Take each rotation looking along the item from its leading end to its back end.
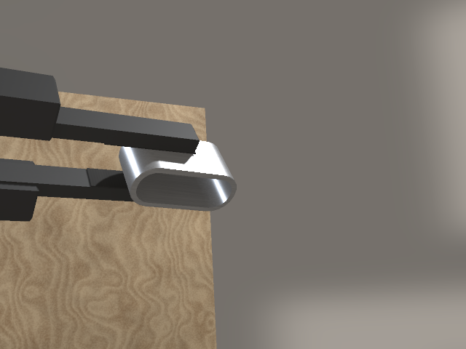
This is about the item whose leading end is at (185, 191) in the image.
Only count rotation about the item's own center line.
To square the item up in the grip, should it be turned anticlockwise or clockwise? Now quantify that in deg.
2 degrees anticlockwise
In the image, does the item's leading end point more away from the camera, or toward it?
toward
